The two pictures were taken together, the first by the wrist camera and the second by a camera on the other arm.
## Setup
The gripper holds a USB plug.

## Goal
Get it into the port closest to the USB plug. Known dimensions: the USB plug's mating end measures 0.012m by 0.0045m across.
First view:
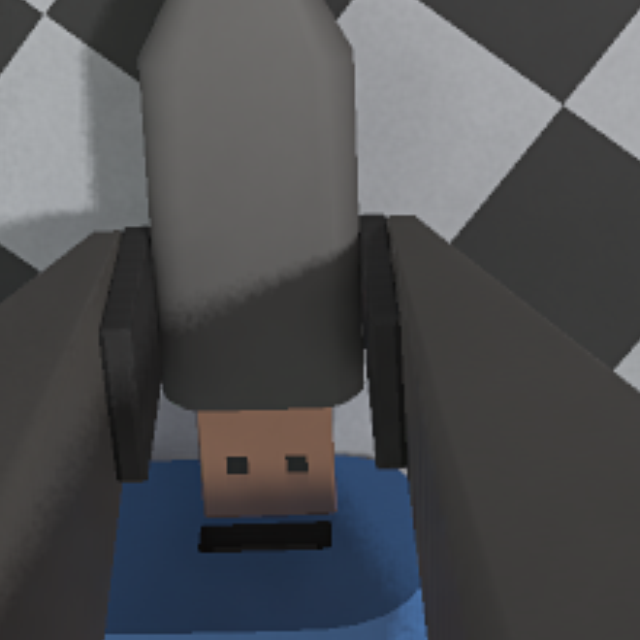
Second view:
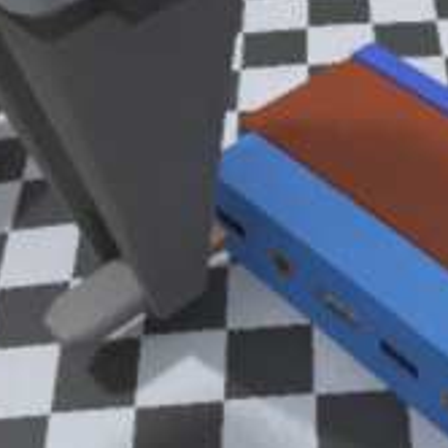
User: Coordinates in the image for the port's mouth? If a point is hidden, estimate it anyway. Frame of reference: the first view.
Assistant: (265, 537)
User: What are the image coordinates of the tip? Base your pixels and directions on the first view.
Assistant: (270, 504)
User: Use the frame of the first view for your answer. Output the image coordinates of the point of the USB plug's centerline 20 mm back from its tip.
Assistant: (259, 311)
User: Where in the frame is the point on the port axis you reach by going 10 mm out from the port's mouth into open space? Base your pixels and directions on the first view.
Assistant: (256, 446)
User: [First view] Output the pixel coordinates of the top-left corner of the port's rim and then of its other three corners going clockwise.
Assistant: (201, 525), (332, 520), (331, 548), (197, 553)
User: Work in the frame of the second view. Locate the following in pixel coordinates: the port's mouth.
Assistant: (230, 222)
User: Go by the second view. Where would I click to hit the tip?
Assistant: (217, 228)
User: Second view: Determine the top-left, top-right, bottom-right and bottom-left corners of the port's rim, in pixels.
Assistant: (215, 204), (244, 228), (246, 241), (217, 218)
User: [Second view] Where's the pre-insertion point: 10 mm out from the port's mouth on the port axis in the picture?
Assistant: (199, 243)
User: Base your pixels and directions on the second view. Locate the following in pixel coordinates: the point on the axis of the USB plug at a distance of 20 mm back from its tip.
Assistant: (153, 269)
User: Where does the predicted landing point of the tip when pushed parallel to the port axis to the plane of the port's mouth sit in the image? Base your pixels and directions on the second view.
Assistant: (228, 220)
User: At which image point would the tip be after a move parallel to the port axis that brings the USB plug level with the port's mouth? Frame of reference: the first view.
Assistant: (273, 538)
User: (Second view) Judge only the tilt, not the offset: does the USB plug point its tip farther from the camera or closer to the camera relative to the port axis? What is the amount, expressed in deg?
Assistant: 1.0 degrees closer
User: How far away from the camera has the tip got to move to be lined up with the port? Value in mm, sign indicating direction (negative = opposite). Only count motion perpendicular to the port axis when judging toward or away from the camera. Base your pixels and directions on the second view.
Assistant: 0
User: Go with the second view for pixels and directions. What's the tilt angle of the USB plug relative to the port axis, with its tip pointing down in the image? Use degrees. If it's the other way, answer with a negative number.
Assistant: 0.8
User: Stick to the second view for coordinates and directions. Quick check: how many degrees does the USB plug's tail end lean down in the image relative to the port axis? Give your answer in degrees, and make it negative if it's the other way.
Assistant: -0.8
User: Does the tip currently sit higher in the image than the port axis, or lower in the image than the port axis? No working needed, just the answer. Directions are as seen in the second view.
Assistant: higher
